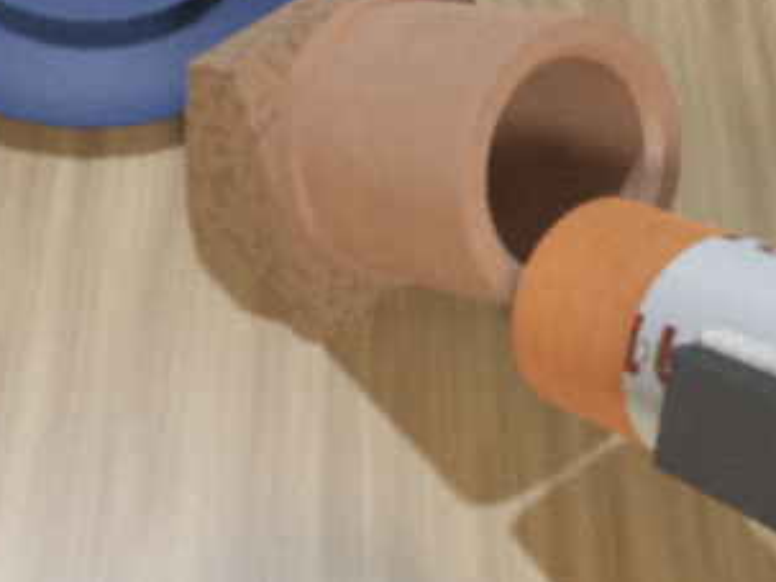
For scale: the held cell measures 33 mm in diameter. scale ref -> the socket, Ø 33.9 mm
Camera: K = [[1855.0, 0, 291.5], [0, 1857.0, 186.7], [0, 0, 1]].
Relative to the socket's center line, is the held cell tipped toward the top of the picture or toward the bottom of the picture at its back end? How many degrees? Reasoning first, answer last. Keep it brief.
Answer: Tip at (594, 302)
20 mm back along its center line: (690, 340)
If it were straight, that would be at (695, 328)
The difference has a component of 12.6 px toward the bottom of the picture
At about 6.99 px/mm, that's 12.6 / 6.99 = 1.8 mm
Its back end leans asin(1.8 / 20) = 5° that way, so its tip points toward the top of the picture
Answer: 5 degrees down
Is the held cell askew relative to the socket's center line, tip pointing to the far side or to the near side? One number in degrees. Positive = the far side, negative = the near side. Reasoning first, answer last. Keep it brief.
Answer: Tip at (594, 302)
20 mm back along its center line: (690, 340)
If it were straight, that would be at (695, 328)
The difference has a component of 1.9 px to the near side
At about 4.57 px/mm, that's 1.9 / 4.57 = 0.4 mm
Its back end leans asin(0.4 / 20) = 1° that way, so its tip points to the far side
Answer: 1
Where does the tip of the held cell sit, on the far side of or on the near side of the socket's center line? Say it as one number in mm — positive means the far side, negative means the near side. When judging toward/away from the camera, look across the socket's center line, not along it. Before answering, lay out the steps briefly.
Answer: Tip at (594, 302), socket at (577, 168)
Gap along the axis ≈ 4.0 mm
Pushed straight in, it lands at (575, 297)
Its miss has a component of 25.9 px to the far side
Scale that way ≈ 4.58 px/mm
Offset = 25.9 / 4.58 = 5.7 mm
Answer: 5.7
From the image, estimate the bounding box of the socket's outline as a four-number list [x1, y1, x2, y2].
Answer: [494, 57, 654, 277]
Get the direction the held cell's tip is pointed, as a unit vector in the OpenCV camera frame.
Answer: [-0.56, -0.22, 0.80]
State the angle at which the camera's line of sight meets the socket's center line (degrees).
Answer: 46
